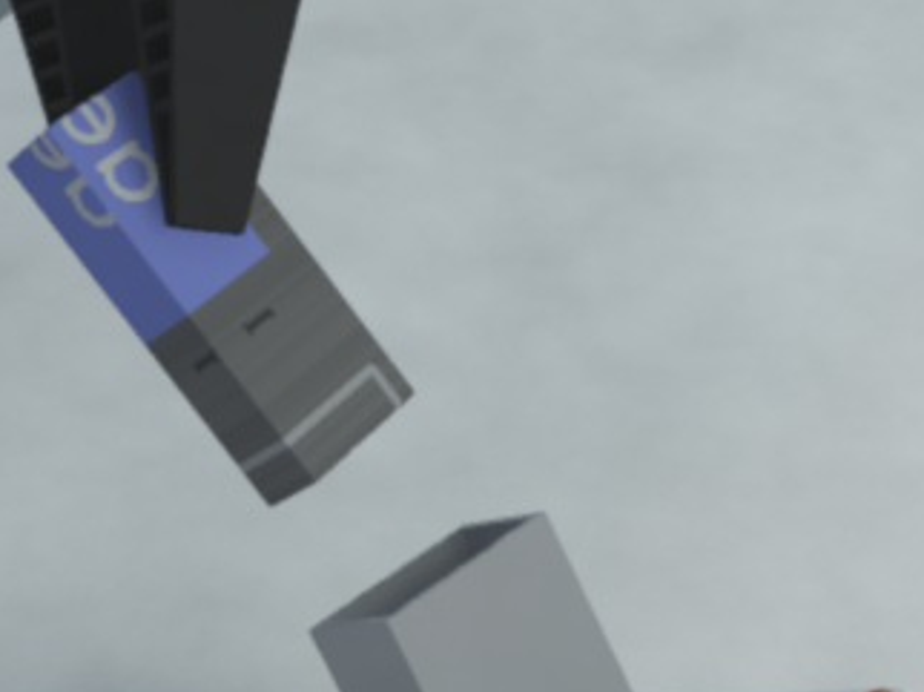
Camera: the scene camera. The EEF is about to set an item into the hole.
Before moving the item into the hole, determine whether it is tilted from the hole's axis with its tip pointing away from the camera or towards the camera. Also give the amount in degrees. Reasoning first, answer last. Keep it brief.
If it were straight, the item would be seen about 81° from end-on
It's seen about 84° from end-on
Its tail end leans 84 - 81 = 3° away from the camera, so its tip points towards the camera
Final answer: towards, 3°
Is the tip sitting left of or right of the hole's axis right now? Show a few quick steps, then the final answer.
Tip at (344, 450), hole at (426, 570)
Gap along the axis ≈ 22.6 mm
Pushed straight in, it lands at (409, 582)
Its miss has a component of 20.6 px left
Scale that way ≈ 6.57 px/mm
Offset = 20.6 / 6.57 = 3.1 mm
Final answer: left
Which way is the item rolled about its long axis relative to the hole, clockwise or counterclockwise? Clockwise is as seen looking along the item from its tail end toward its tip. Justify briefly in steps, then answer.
Across its tip, its midline runs from (293, 496) to (392, 407)
Matched to the hole, that would run from (288, 499) to (398, 404)
So it's rolled about 7° counterclockwise
Final answer: counterclockwise
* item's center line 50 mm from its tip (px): (140, 182)
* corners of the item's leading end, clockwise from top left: (270, 509), (369, 420), (416, 393), (316, 483)
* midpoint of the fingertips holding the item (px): (164, 242)
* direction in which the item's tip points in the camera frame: [0.59, 0.79, 0.14]
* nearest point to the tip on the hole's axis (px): (361, 439)
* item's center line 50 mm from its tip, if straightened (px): (193, 149)
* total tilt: 11°
